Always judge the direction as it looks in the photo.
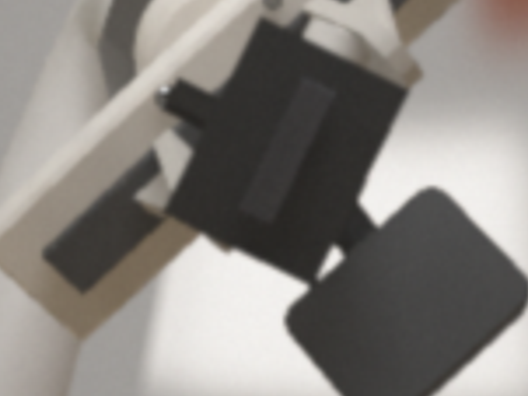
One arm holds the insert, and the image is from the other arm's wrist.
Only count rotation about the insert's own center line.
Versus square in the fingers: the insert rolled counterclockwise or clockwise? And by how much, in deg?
21° counterclockwise

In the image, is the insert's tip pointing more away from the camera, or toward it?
Toward
